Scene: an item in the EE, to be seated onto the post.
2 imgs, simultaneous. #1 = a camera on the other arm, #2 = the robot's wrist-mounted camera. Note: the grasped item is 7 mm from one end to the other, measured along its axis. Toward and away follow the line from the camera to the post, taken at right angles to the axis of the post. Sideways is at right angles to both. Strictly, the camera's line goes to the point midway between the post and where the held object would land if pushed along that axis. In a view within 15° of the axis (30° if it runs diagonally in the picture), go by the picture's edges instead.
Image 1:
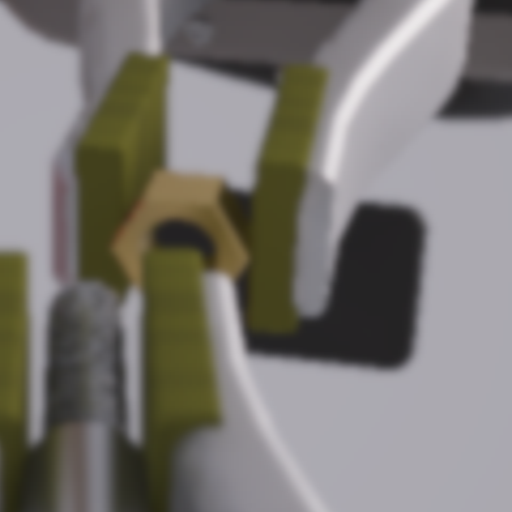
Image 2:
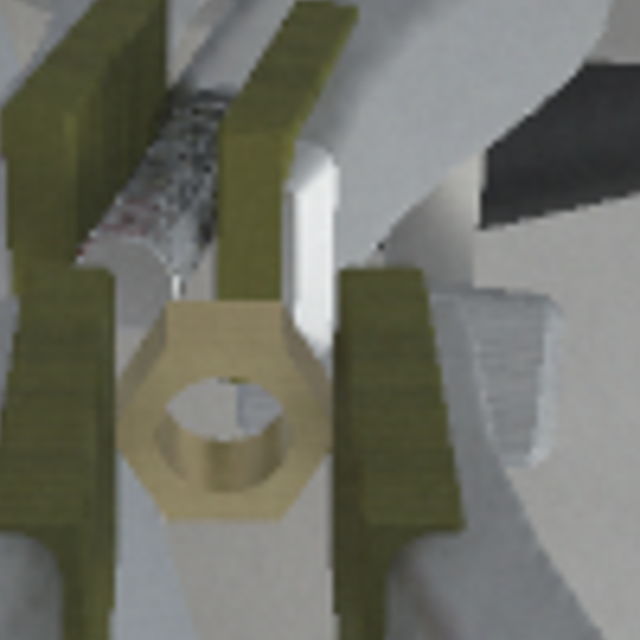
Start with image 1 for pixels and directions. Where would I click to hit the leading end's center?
(178, 254)
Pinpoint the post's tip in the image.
(85, 314)
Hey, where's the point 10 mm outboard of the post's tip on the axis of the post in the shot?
(85, 269)
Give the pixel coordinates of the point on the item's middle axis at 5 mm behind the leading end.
(186, 233)
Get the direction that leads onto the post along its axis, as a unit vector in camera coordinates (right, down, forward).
[0.00, 0.44, -0.90]
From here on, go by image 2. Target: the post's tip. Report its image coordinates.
(123, 284)
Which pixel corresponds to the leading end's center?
(224, 384)
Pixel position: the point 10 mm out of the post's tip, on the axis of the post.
(86, 345)
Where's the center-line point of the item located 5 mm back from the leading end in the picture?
(224, 422)
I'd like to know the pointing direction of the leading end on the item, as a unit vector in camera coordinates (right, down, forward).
[-0.01, -0.46, 0.89]
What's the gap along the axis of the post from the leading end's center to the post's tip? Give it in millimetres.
11.2 mm
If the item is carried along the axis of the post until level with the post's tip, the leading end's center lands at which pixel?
(259, 313)
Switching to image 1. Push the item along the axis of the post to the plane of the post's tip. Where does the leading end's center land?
(184, 304)
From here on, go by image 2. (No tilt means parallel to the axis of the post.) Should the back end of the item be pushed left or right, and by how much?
Left, 12°
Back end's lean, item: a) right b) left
a
